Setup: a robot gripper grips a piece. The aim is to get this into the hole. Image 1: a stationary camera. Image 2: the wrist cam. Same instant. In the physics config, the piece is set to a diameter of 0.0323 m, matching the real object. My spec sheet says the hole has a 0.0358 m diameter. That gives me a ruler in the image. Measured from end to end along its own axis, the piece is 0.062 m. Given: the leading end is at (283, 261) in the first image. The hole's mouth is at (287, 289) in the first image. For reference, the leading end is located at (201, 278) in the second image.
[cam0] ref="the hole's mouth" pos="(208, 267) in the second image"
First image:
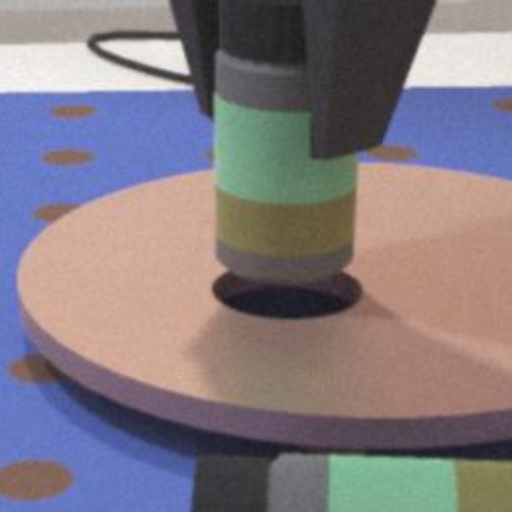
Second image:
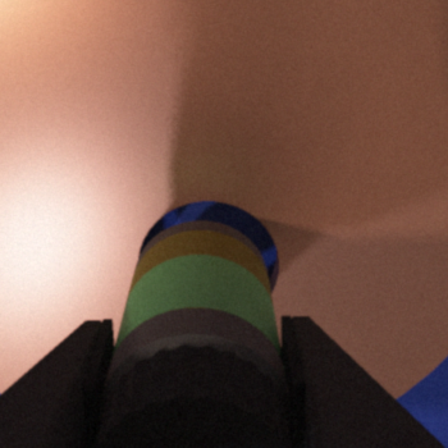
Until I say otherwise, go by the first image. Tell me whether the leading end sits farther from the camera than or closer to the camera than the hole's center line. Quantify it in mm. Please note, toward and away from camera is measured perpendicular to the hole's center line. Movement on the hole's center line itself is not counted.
1 mm farther
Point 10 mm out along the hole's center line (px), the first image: (288, 248)
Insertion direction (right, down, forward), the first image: [0.00, 0.87, 0.49]
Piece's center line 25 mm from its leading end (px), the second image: (198, 338)
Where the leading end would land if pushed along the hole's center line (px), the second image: (201, 266)
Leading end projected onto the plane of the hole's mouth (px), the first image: (283, 286)

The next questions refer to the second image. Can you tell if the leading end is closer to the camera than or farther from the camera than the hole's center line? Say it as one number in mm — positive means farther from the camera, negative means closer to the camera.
0

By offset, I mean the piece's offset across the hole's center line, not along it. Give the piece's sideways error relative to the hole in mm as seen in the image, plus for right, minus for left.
-2 mm
